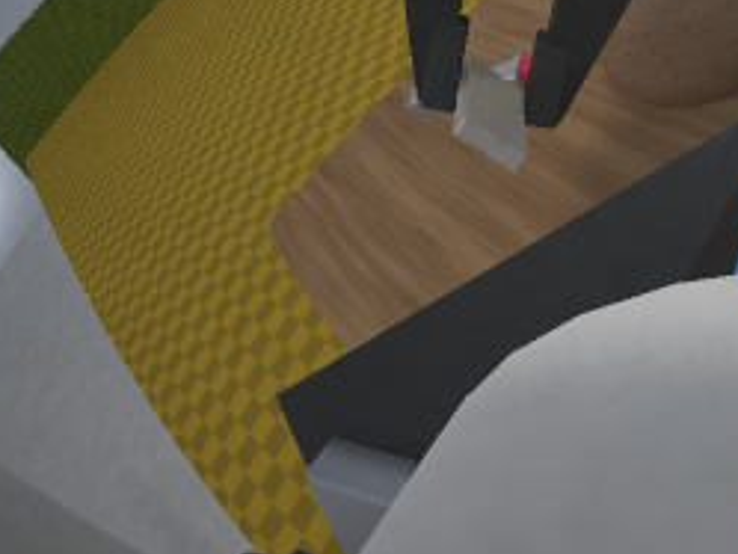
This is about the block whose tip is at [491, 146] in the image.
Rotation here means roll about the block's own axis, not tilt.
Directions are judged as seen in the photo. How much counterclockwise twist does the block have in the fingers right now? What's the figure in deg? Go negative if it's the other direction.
-26
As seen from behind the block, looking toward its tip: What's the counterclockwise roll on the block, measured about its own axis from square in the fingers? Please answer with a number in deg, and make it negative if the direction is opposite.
26
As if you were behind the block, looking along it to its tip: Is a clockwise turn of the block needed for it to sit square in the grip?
Yes
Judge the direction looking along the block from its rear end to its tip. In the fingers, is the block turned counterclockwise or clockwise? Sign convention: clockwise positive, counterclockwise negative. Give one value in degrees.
-26
